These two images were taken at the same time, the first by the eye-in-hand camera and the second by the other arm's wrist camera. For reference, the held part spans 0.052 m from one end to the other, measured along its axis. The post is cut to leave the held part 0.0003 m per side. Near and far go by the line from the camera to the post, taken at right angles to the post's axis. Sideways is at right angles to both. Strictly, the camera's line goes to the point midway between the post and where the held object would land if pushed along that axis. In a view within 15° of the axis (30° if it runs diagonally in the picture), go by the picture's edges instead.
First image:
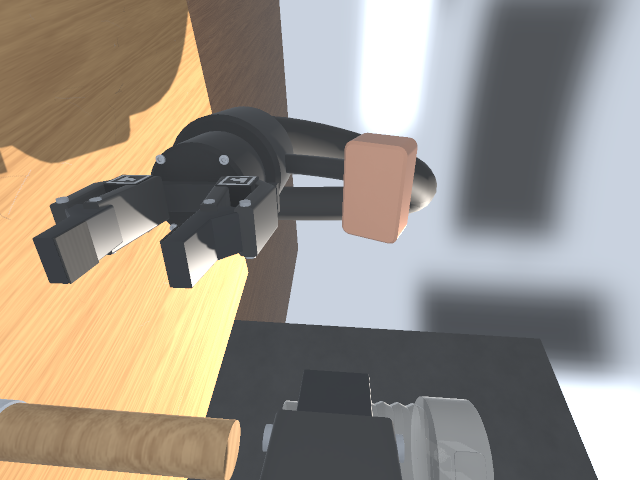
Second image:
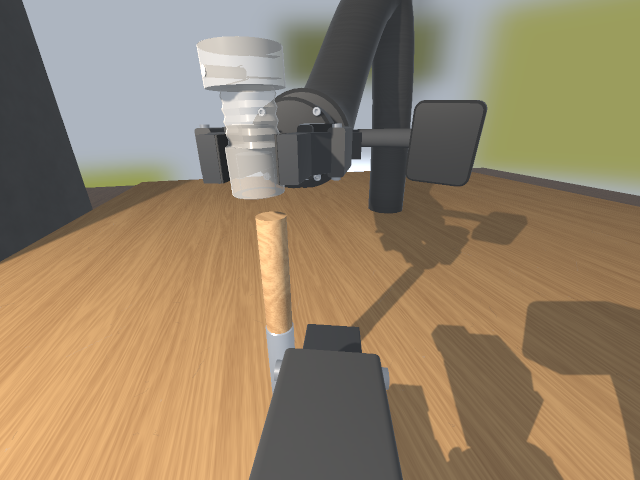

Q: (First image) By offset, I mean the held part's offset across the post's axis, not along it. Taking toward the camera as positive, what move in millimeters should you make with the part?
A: 5 mm
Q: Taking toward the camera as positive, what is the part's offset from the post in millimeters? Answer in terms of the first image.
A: -5 mm
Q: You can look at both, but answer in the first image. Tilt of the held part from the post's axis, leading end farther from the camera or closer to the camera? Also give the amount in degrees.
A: 2° closer
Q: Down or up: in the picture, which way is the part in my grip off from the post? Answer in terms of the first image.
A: up
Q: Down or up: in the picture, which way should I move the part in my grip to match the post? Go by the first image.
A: down
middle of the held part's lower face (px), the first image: (281, 443)
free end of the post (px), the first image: (232, 449)
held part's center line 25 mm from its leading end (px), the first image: (370, 450)
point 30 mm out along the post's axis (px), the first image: (345, 459)
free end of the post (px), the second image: (271, 215)
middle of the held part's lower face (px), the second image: (259, 192)
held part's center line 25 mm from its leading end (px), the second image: (251, 130)
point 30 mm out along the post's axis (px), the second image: (265, 148)
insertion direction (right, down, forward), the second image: [0.01, 0.92, 0.39]
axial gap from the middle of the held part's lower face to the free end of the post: 12 mm
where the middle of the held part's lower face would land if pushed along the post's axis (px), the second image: (261, 219)
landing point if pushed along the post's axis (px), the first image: (238, 439)
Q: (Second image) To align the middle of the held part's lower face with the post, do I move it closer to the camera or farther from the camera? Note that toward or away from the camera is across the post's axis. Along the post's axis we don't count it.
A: farther
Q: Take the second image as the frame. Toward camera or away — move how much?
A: 4 mm away from the camera.
